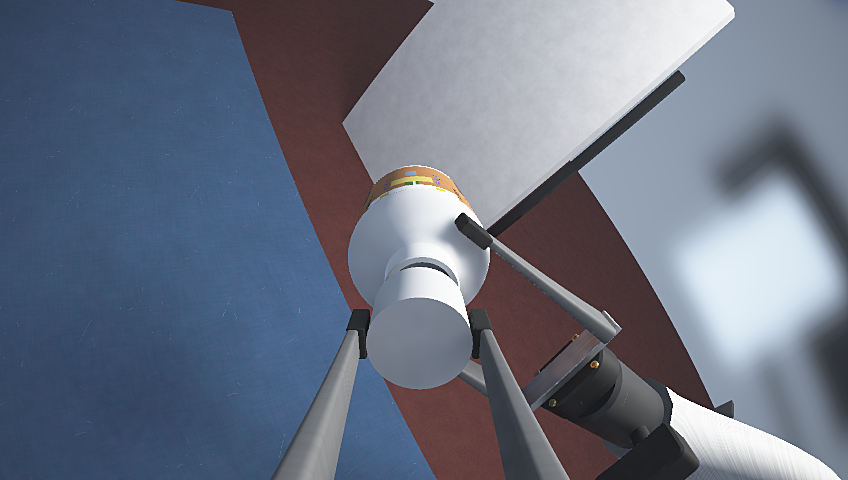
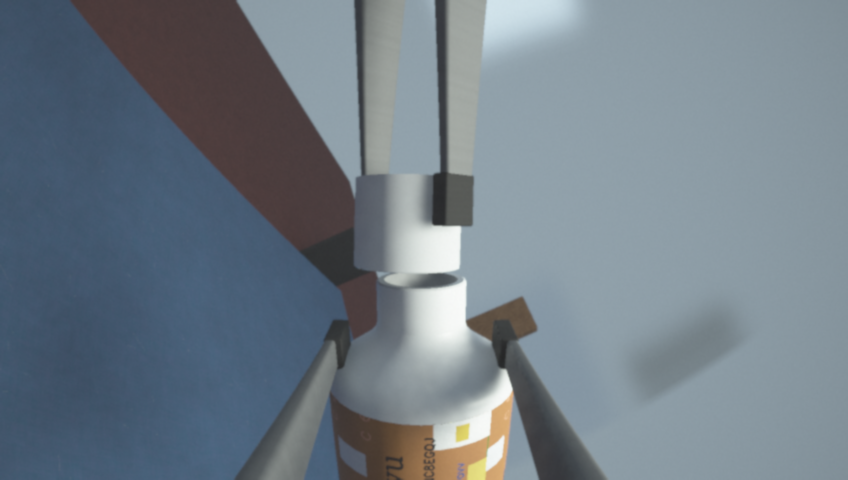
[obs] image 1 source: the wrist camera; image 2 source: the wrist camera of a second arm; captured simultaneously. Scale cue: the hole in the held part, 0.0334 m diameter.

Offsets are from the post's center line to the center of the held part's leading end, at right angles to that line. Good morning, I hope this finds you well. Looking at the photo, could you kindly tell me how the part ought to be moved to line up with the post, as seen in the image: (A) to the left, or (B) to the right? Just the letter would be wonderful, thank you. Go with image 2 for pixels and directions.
B
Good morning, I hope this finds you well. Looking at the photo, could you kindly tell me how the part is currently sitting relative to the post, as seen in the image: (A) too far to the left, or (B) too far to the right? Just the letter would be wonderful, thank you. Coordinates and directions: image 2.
A
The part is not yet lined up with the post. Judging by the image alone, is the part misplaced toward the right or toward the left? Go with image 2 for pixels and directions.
Toward the left
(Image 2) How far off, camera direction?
2.5 mm too close to the camera.
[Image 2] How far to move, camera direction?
2.5 mm away from the camera.
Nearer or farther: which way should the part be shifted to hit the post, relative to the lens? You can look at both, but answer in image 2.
Farther
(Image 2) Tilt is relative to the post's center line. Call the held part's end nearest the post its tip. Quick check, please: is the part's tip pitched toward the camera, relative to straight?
Yes
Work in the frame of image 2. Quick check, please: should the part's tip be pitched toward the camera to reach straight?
No
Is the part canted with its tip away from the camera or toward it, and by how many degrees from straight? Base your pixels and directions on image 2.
Tip toward the camera, 3.6°
